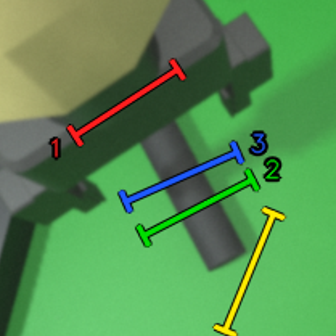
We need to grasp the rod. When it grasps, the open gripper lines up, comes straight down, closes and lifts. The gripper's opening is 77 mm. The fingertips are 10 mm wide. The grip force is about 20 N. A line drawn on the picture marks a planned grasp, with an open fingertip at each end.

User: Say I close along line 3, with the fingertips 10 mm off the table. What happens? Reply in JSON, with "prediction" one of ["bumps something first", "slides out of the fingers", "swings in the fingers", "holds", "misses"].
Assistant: {"prediction": "holds"}
